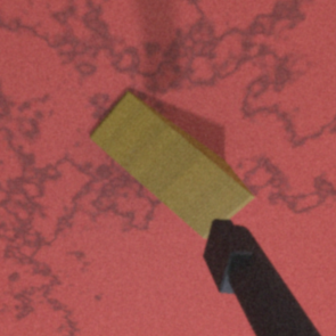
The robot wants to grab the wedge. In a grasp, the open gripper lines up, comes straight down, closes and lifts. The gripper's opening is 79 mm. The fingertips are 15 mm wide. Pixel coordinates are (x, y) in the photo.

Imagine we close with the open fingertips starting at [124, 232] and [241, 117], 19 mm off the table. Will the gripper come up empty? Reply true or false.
false
